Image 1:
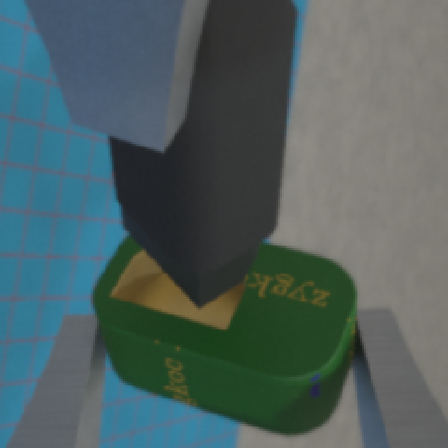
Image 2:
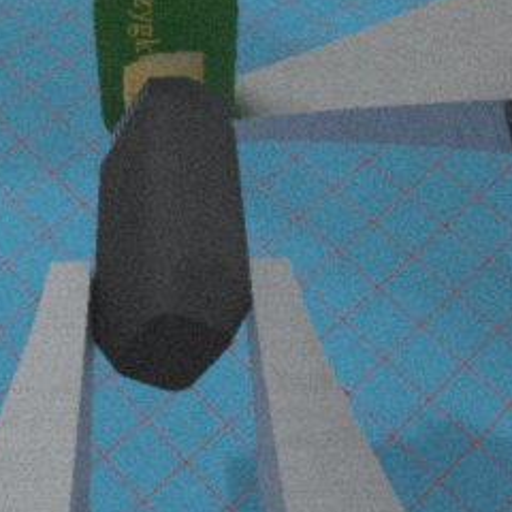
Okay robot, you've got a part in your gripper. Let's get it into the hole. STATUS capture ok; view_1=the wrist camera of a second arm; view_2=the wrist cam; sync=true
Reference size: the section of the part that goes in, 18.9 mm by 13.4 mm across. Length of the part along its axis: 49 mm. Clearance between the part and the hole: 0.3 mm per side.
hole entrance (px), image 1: [184, 278]
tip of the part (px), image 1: [196, 246]
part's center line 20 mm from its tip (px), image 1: [194, 149]
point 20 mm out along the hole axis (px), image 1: [169, 189]
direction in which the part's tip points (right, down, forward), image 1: [0.02, 0.67, 0.74]
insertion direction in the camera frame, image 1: [0.11, 0.69, 0.71]
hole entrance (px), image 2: [164, 95]
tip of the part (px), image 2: [165, 118]
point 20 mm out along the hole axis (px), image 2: [166, 178]
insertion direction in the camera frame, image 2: [0.04, -0.73, 0.68]
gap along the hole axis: 0.0088 m
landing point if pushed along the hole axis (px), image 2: [164, 83]
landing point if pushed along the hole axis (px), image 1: [201, 283]
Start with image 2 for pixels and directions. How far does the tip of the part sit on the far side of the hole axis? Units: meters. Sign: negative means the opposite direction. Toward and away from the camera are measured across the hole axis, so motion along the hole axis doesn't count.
-0.0029
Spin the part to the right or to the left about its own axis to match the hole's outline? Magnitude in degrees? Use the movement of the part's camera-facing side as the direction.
30° left
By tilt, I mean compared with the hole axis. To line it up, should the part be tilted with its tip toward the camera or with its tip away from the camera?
Tilt it 5° with its tip toward the camera.
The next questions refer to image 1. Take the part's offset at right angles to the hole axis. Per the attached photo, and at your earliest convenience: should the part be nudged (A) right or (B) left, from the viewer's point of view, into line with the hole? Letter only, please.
B
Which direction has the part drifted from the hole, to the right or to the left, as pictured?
It has drifted to the right.
